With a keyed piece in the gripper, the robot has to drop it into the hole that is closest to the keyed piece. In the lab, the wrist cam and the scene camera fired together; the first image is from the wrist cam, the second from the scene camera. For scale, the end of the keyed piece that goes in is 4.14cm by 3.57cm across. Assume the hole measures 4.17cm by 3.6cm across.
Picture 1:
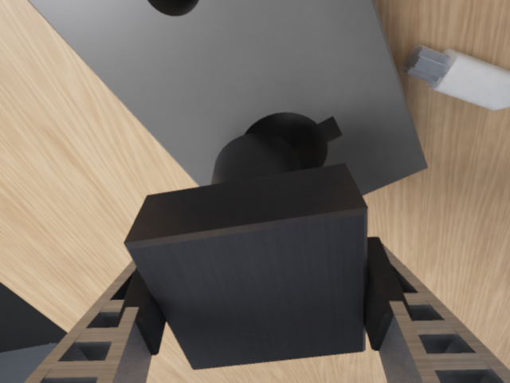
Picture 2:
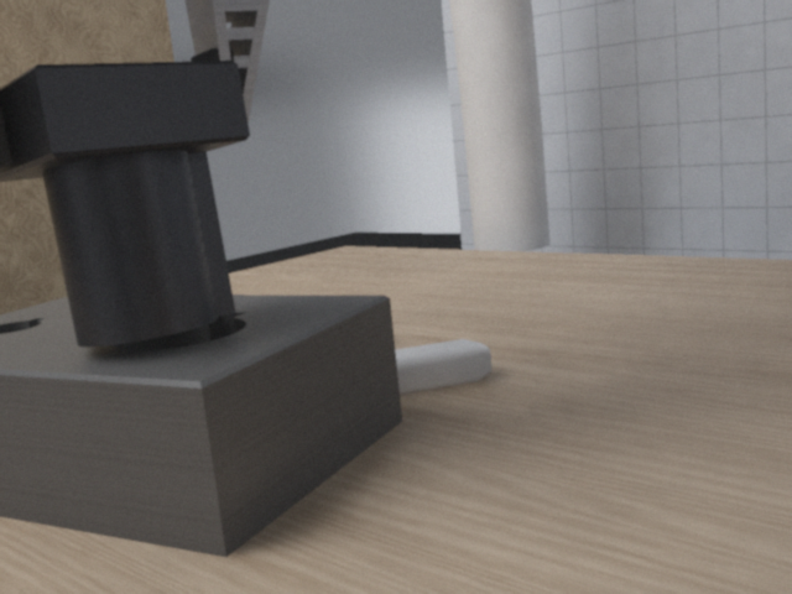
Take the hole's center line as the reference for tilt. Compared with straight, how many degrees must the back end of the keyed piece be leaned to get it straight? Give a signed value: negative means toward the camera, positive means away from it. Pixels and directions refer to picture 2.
-5.2°

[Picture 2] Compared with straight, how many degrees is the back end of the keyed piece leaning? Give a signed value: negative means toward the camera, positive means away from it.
+5.2°

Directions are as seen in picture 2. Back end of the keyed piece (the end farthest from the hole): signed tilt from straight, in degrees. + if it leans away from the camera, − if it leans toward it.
5.2°

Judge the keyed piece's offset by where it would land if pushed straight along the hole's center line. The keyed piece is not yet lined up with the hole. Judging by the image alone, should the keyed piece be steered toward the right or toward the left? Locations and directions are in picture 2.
Toward the right

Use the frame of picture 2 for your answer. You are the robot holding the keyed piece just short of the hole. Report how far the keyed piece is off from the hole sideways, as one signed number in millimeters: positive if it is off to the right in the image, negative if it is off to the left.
-8.0 mm

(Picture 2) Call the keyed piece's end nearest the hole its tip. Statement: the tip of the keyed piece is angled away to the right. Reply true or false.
true

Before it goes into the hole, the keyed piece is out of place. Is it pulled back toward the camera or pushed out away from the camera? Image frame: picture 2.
Pulled back
